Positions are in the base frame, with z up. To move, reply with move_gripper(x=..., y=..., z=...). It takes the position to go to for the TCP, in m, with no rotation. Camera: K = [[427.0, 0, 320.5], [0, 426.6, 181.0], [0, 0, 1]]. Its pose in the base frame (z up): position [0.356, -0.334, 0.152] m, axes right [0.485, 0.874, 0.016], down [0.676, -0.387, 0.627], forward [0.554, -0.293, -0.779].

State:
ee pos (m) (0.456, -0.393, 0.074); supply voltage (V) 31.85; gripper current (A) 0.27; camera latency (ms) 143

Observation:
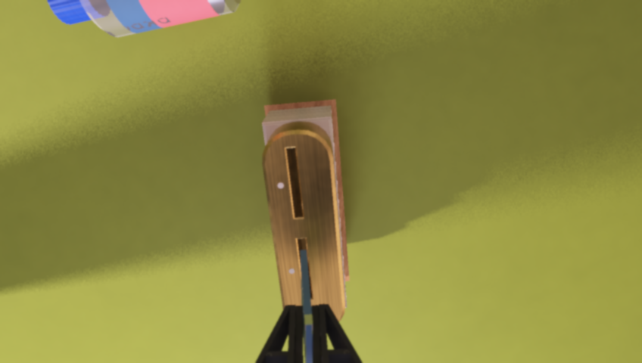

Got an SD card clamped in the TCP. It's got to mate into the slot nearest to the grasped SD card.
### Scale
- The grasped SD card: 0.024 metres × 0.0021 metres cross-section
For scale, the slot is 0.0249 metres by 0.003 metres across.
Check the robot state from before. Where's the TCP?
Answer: (0.456, -0.393, 0.074)

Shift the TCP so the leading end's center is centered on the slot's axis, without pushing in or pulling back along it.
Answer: move_gripper(x=0.456, y=-0.393, z=0.074)

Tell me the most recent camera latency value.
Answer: 143 ms
